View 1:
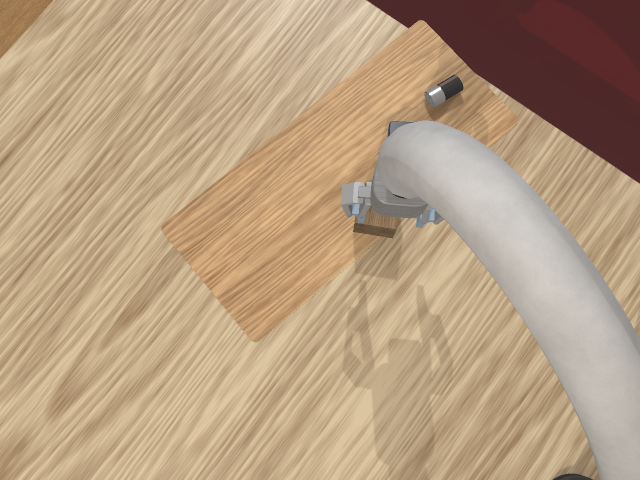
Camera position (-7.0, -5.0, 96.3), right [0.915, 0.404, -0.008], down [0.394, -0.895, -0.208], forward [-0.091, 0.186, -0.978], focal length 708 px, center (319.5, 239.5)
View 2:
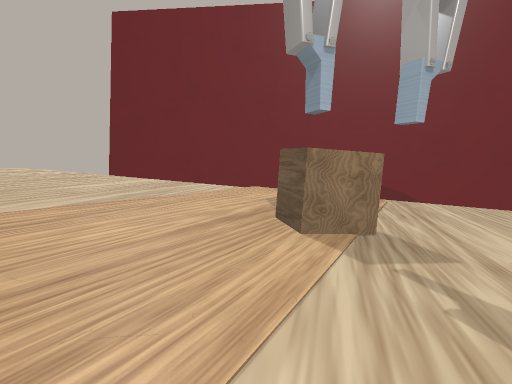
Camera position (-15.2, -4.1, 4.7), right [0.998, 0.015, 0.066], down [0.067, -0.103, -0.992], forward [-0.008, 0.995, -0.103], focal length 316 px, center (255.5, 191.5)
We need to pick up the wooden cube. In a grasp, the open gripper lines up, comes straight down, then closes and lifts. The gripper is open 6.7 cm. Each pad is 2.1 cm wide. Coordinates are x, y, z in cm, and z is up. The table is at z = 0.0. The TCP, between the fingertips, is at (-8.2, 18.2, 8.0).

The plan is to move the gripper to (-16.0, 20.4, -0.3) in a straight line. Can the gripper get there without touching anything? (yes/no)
no
